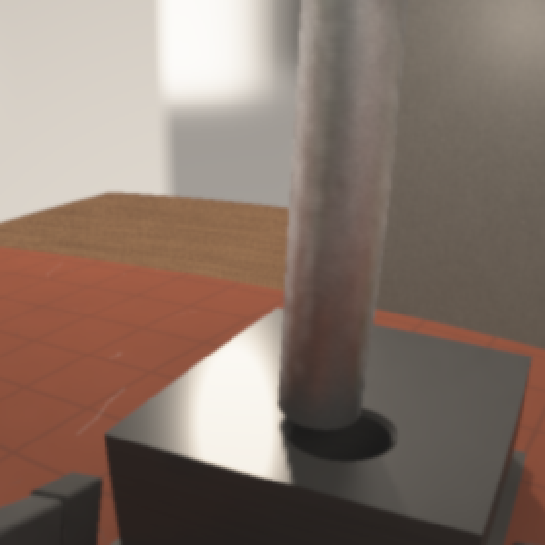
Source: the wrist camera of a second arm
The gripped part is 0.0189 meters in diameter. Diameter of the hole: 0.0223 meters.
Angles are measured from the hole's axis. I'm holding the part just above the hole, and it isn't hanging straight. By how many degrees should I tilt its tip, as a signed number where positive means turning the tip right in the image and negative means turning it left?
3°
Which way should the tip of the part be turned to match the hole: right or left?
Right
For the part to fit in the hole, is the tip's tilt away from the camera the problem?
Yes
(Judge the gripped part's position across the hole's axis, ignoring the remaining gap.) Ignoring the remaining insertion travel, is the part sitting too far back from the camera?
Yes.
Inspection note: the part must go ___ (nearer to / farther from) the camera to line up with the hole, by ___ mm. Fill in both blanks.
Nearer to, 6.8 mm
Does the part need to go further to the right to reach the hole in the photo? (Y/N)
Y
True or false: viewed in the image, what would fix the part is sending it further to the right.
True
